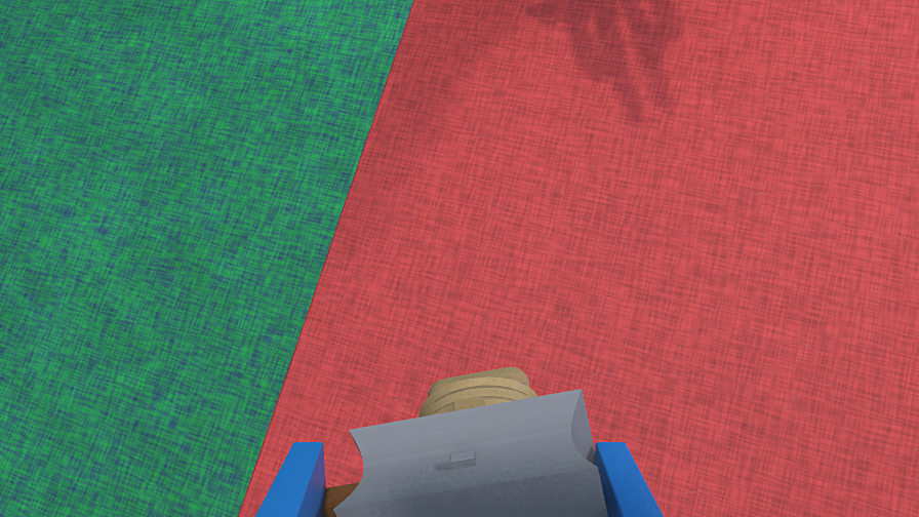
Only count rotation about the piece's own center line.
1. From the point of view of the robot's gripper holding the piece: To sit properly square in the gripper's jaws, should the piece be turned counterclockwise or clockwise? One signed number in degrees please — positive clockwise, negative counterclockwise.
14
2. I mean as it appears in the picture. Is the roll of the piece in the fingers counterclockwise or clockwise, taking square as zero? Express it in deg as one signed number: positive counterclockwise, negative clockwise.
14
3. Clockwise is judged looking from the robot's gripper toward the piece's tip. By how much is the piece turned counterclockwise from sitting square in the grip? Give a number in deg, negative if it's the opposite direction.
14
